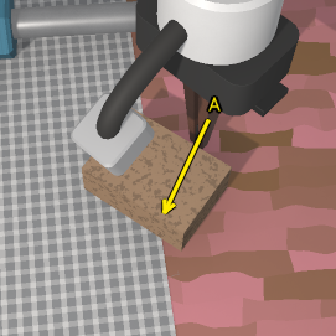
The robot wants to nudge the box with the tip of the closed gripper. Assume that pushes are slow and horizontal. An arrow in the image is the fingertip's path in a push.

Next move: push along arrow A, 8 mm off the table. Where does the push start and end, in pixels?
From [208, 120] to [164, 211]

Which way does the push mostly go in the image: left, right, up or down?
down

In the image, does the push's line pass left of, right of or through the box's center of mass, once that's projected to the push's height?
Right of it

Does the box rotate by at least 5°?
Yes.
